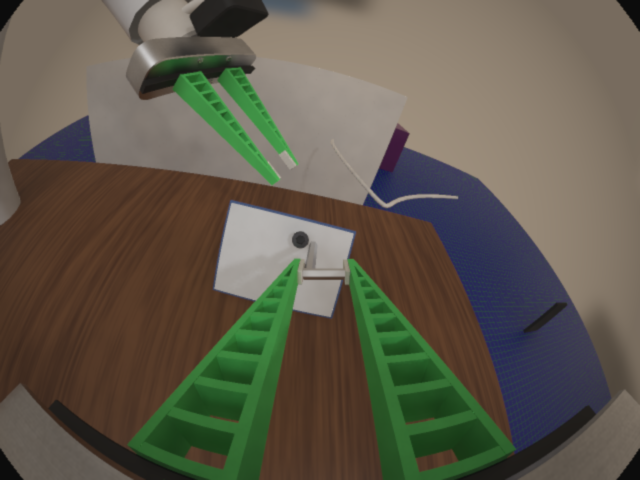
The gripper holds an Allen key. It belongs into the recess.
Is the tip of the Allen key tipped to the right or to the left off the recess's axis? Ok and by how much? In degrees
Right, 6 degrees

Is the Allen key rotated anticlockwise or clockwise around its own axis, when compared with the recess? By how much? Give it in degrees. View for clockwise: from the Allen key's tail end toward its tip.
Hard to tell from this view: somewhere between 3 degrees clockwise and 27 degrees anticlockwise. I'd look again from closer, or from another side.

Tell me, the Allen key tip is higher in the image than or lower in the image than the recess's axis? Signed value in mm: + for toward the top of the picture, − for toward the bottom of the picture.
-3

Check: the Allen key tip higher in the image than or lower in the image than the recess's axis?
Lower

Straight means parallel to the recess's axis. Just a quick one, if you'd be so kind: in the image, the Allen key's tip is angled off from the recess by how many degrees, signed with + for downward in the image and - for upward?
-11°
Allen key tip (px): (313, 244)
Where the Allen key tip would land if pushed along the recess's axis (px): (312, 243)
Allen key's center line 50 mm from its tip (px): (309, 273)
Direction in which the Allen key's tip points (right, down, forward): [0.02, -0.27, 0.96]

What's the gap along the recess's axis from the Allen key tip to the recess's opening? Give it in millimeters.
Unclear from nearly end-on: roughly 0 to 19 mm. A side view would help.

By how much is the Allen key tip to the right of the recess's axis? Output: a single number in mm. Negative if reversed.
9

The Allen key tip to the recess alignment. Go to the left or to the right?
Left
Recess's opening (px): (300, 240)
